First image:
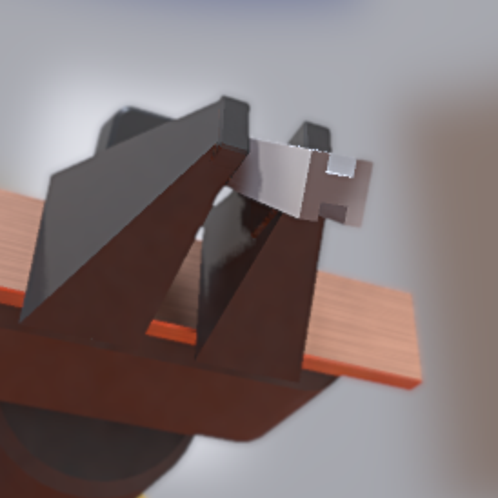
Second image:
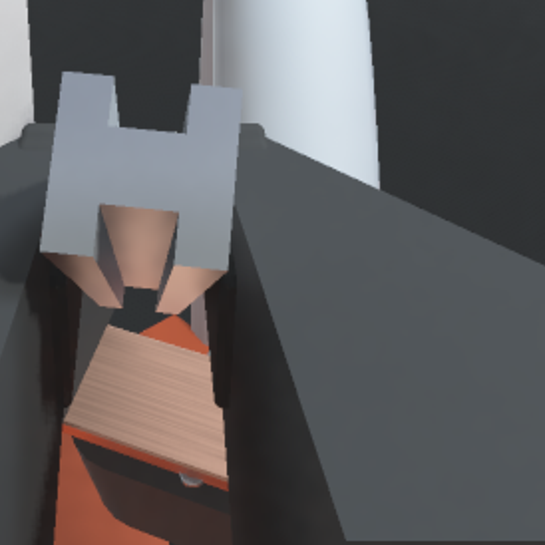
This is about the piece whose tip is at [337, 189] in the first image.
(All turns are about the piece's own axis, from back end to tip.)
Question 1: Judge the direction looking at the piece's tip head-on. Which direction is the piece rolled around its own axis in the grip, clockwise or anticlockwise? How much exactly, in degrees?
6 degrees anticlockwise
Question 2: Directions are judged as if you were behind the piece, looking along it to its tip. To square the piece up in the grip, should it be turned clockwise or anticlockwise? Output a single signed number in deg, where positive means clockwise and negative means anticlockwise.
-6
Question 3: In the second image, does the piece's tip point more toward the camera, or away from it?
Away
